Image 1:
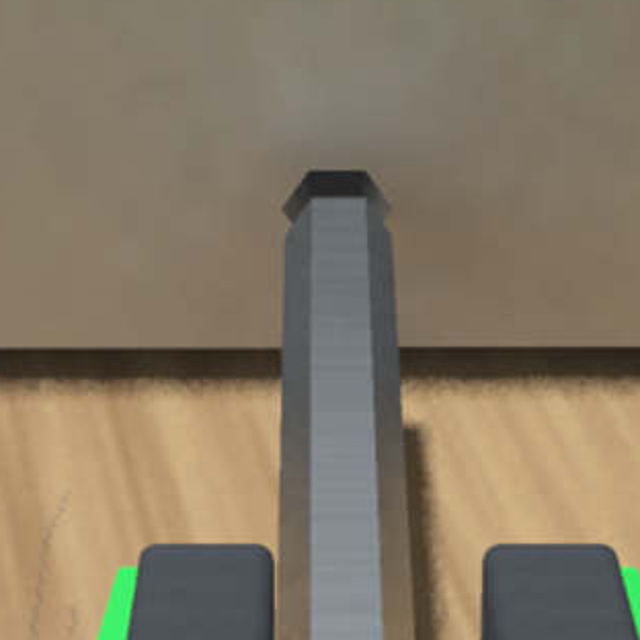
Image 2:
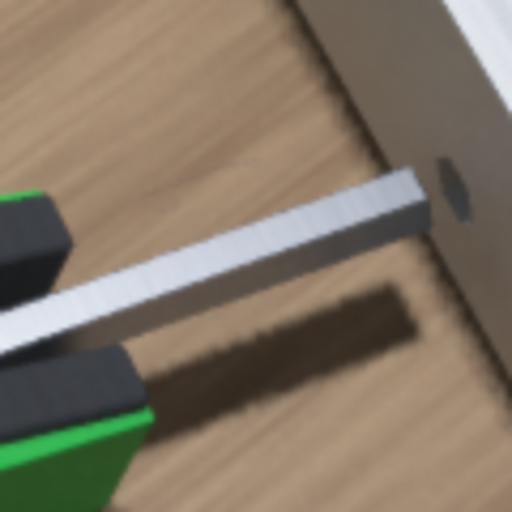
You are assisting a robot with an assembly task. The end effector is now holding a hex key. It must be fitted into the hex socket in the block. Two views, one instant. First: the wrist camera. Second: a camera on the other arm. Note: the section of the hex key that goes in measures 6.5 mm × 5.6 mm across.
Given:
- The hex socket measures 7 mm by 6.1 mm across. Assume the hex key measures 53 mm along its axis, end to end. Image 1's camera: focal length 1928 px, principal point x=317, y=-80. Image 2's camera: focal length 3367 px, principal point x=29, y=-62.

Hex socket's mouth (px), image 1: x=336, y=209
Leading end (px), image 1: x=338, y=231
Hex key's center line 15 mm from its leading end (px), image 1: x=341, y=403
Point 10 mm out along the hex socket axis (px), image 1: x=339, y=318
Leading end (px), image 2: x=417, y=197
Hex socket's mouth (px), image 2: x=454, y=190
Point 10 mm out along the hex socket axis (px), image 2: x=351, y=230
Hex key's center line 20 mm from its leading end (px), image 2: x=208, y=273
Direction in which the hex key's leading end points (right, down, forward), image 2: [0.92, -0.30, 0.25]
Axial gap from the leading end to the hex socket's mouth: 4 mm
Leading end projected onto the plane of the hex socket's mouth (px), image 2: x=456, y=183
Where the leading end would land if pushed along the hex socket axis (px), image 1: x=337, y=193

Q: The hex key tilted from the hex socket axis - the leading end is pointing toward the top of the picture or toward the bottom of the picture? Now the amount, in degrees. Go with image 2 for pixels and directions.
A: Down, 1°

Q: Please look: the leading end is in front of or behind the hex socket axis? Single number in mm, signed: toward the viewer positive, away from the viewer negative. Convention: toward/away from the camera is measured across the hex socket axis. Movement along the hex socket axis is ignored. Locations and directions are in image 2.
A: 1

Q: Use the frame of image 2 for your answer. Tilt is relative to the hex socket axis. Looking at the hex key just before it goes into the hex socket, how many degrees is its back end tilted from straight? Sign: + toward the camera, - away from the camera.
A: +2°

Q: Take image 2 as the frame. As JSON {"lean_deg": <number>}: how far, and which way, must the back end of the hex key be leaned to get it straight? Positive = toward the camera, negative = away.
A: {"lean_deg": -2}

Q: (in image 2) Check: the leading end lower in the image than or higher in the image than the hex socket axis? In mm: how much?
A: Higher, 1 mm

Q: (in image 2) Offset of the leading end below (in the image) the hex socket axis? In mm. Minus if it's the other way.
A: -1

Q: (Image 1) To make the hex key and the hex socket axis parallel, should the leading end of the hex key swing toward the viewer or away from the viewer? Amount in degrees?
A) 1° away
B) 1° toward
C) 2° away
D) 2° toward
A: D
